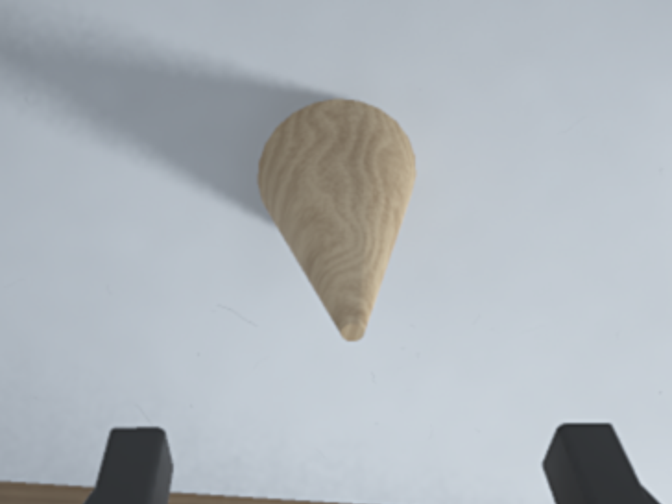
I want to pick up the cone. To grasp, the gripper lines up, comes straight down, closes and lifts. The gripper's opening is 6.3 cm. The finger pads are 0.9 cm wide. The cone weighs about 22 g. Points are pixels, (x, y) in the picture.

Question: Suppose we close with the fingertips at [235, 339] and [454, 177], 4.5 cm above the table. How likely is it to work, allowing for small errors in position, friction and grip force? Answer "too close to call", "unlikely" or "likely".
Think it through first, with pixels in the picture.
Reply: Way in: clear.
The fingers overlap it by 2.0 cm from their tips.
Width at the pads: 1.5 cm
Once gripped, the pads press on it about 15° from head-on.
Weight: about 22 g
Center of mass: [340, 213], 0.3 cm horizontally from the middle of where it's gripped
The pads can hold that.
Answer: likely
